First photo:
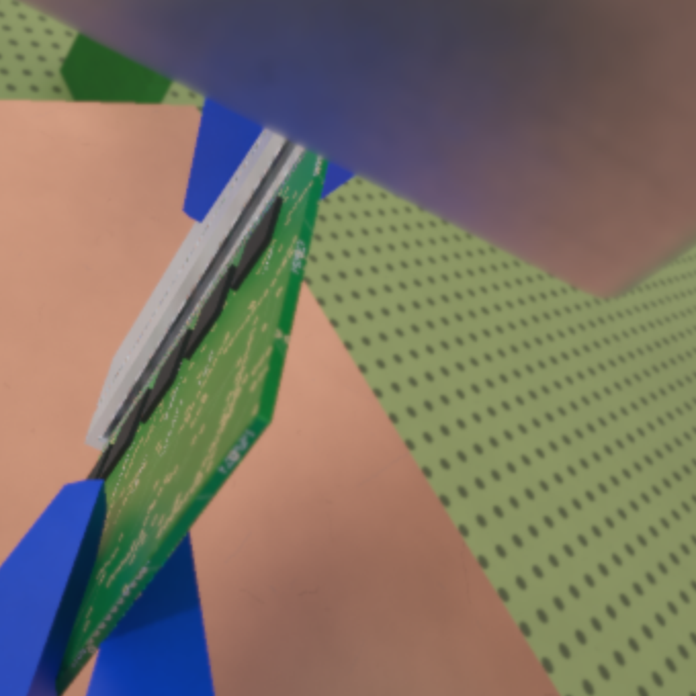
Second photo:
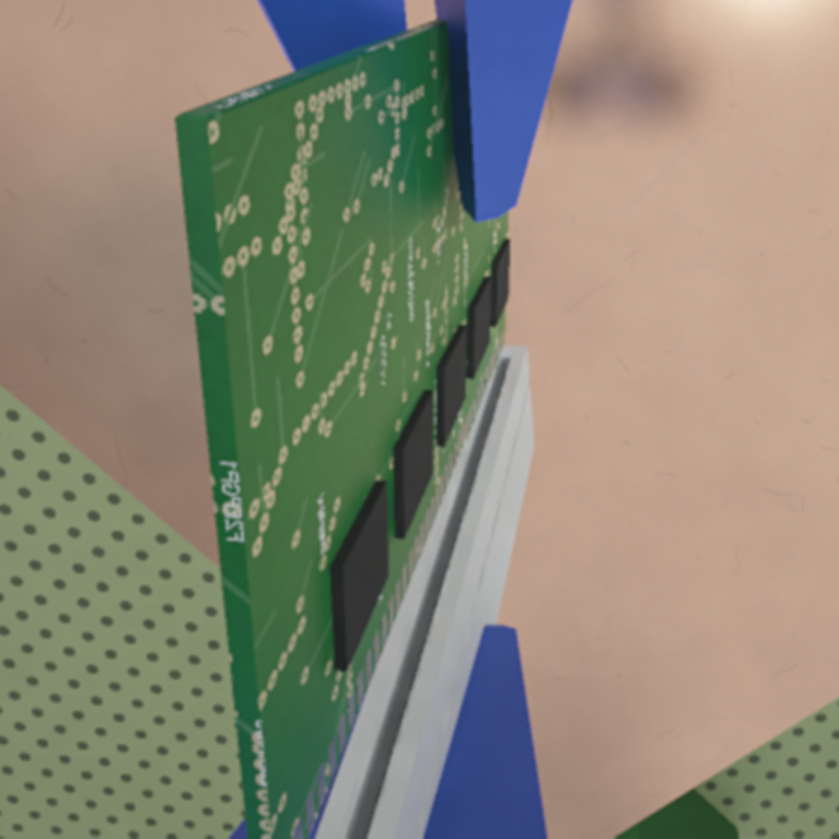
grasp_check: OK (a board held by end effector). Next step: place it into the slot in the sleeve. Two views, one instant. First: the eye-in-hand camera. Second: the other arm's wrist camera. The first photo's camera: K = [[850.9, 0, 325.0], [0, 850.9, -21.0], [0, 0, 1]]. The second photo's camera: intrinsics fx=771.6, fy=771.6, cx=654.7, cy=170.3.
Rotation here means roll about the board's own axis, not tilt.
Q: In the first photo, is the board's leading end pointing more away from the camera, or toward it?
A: Away
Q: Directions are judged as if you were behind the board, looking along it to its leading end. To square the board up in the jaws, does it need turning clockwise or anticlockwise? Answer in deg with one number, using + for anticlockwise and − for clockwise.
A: 31
